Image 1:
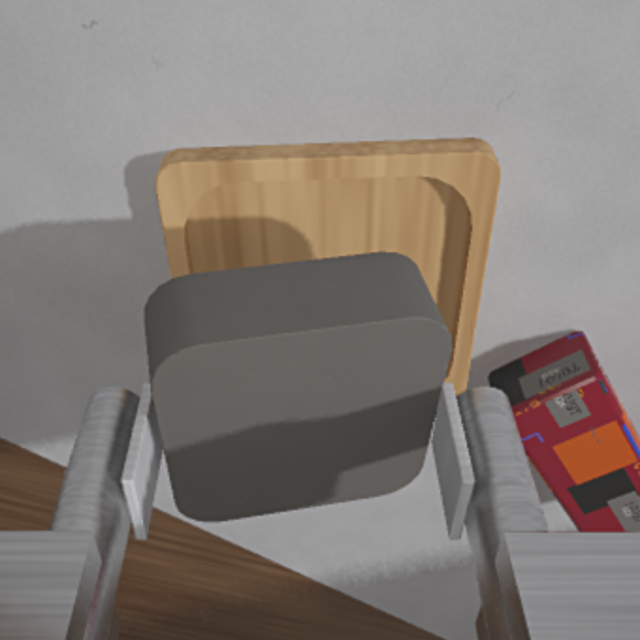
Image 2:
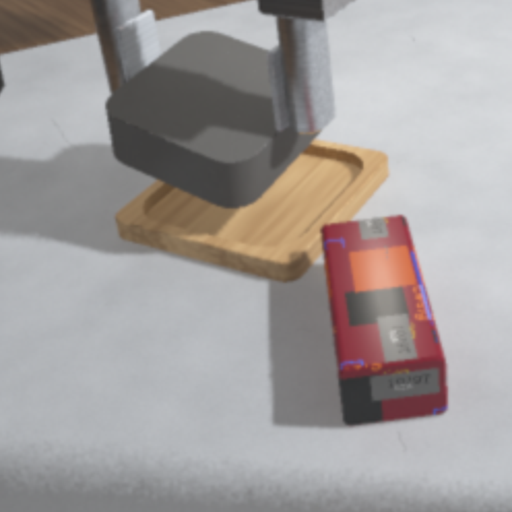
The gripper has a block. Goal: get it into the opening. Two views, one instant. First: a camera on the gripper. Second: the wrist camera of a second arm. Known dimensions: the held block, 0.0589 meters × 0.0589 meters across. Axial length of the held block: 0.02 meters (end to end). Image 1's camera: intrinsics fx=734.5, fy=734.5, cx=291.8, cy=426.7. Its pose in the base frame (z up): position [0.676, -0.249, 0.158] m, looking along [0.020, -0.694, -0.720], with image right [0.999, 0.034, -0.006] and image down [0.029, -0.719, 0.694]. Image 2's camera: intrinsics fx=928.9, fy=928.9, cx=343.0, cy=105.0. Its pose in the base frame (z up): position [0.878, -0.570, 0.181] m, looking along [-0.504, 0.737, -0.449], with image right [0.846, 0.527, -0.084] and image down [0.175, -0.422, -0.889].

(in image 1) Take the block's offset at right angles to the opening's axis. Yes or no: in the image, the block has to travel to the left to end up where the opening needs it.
No

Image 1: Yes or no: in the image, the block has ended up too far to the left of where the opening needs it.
Yes

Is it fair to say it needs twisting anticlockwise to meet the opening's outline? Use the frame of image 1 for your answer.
Yes

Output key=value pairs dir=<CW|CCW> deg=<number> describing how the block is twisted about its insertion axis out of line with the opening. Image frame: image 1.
dir=CW deg=2

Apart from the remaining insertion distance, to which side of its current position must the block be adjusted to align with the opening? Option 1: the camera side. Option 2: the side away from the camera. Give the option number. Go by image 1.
1

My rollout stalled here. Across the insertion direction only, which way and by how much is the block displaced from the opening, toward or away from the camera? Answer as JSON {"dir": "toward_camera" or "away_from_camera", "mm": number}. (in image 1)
{"dir": "away_from_camera", "mm": 3}

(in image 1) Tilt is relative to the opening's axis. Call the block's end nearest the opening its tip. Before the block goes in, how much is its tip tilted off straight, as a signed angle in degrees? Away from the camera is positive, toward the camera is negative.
-7°

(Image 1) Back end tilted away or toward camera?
away

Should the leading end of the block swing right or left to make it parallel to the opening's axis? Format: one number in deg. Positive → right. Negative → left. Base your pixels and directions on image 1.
11

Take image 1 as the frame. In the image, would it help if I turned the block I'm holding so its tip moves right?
Yes
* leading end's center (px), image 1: x=285, y=365
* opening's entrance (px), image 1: x=327, y=306
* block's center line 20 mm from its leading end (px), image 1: x=303, y=432
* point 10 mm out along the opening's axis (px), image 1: x=328, y=330
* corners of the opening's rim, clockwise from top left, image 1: x=175, y=184, x=480, y=173, x=447, y=401, x=210, y=407
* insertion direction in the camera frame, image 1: [0.01, -0.69, 0.72]
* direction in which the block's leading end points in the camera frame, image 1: [-0.19, -0.76, 0.62]
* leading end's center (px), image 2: x=220, y=136
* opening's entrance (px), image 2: x=255, y=184
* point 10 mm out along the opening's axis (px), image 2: x=251, y=160
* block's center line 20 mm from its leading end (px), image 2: x=217, y=91
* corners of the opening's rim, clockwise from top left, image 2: x=126, y=214, x=231, y=129, x=376, y=156, x=286, y=254
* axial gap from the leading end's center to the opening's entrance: 19 mm
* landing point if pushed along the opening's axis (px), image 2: x=228, y=182
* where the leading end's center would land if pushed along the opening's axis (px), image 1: x=286, y=316

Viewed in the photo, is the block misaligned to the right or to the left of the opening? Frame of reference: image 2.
Left

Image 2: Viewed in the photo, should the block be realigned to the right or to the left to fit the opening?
Right

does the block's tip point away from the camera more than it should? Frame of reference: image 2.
yes

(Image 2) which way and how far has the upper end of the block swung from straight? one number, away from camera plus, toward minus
-12°
